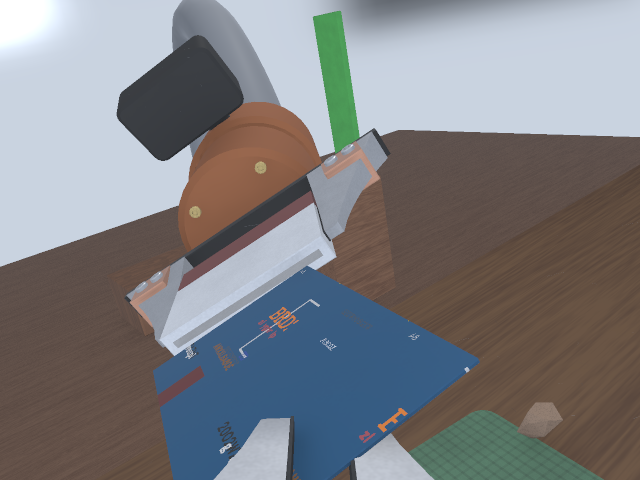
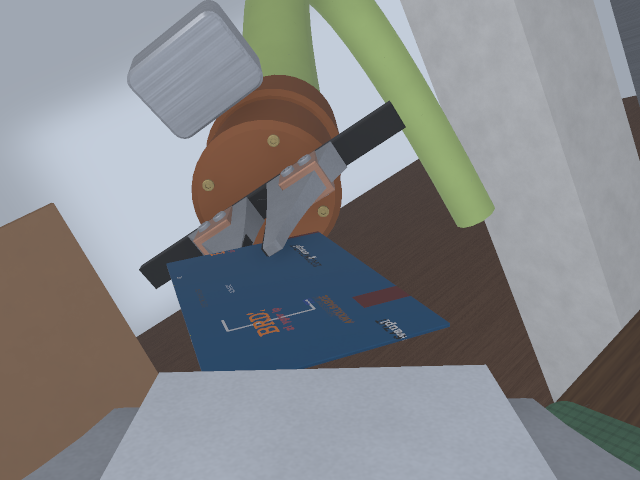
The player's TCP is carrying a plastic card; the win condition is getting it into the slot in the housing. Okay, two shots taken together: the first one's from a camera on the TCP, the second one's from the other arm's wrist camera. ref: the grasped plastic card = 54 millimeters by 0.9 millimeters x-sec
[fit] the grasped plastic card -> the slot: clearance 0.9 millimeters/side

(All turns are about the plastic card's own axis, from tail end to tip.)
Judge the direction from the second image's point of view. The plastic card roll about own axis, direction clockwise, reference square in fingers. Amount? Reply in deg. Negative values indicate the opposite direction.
29

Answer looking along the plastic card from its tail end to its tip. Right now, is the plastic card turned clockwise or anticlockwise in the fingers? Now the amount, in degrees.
anticlockwise, 29 degrees
